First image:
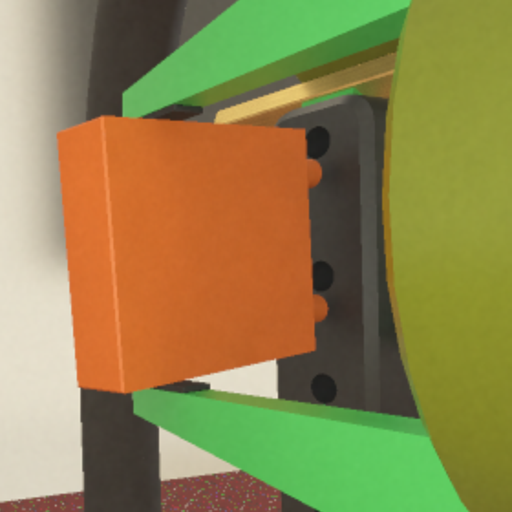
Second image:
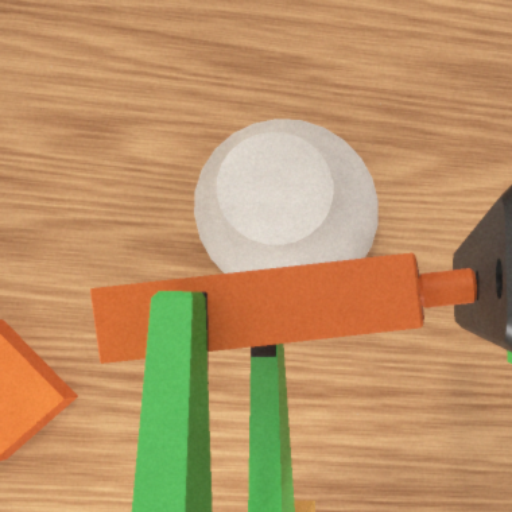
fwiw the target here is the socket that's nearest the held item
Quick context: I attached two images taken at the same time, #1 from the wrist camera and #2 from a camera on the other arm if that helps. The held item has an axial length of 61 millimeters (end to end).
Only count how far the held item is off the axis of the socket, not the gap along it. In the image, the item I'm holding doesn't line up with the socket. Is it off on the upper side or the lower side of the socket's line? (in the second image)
lower

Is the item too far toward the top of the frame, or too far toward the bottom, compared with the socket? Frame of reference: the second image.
Too far toward the bottom

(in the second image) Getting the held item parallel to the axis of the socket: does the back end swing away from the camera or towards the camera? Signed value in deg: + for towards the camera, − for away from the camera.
1

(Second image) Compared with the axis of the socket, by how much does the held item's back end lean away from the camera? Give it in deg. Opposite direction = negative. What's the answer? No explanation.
1

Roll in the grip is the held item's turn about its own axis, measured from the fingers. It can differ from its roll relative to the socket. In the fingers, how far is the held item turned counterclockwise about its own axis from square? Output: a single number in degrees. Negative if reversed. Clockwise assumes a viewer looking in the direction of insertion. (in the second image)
0

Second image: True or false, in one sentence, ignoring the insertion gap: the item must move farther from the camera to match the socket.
False, it must not move farther from the camera.

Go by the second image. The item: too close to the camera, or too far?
Too far
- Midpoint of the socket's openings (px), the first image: (318, 210)
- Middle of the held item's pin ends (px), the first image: (313, 241)
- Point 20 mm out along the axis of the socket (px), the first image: (251, 210)
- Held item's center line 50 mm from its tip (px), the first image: (139, 256)
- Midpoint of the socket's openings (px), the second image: (486, 282)
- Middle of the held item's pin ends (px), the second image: (468, 287)
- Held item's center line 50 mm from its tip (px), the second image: (219, 315)
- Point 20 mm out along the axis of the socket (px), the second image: (379, 285)
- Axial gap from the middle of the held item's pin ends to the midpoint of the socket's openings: 2.7 mm
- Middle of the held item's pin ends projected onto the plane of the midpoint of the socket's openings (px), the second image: (481, 287)
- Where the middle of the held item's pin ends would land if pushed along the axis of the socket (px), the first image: (322, 241)

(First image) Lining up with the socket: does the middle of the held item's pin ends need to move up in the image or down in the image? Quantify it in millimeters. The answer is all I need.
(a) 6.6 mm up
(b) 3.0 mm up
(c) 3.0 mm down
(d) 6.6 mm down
a
